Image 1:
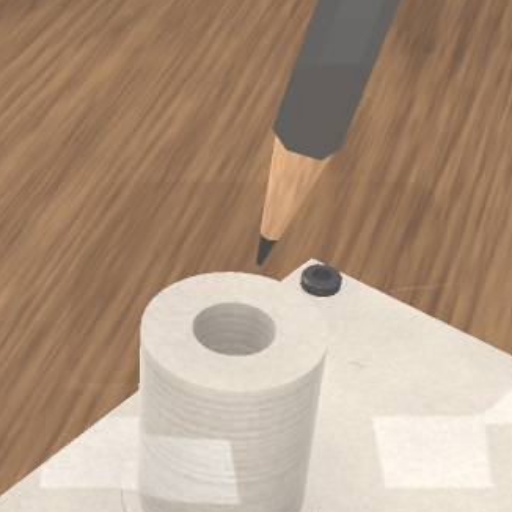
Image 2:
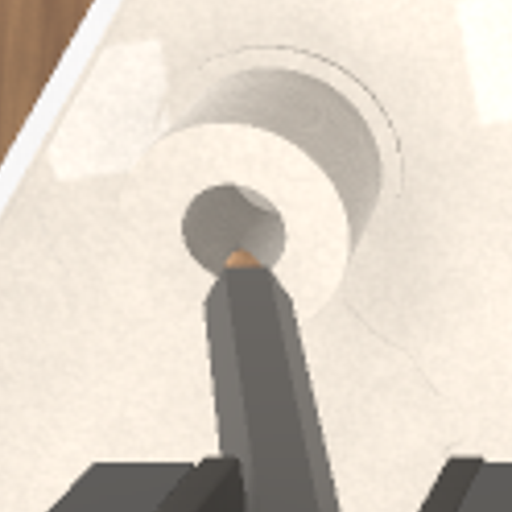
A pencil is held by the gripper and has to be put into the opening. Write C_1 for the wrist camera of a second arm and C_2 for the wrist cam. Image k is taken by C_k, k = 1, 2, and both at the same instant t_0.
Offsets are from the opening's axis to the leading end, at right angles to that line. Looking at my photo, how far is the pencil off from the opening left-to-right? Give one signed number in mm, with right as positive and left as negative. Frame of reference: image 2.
+2.1 mm
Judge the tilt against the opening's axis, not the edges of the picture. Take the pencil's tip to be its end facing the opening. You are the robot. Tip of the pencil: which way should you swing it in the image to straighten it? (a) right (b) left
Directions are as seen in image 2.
a
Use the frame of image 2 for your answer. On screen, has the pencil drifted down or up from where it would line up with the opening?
Up
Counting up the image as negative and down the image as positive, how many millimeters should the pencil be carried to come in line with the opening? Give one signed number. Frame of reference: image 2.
+0.7 mm
